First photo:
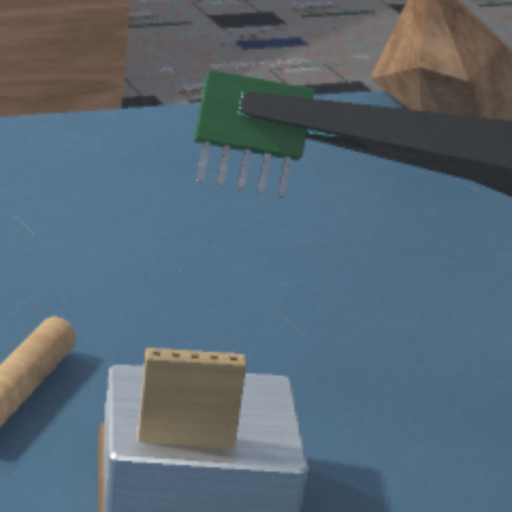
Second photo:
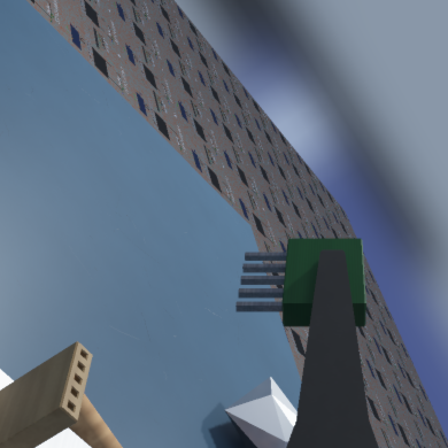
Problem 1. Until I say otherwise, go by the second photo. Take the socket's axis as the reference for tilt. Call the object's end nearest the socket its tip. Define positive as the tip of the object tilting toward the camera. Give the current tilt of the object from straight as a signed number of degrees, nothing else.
9

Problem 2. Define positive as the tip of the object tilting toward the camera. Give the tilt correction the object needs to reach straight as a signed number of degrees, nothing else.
-9

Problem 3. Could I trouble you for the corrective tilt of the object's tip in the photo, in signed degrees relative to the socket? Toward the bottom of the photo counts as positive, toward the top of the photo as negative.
+32°

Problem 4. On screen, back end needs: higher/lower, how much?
Higher, 32°

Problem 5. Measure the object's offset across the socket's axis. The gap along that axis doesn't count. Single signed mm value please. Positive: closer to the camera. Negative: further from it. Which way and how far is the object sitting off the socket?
6.1

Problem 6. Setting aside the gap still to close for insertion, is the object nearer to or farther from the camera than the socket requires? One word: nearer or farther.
nearer
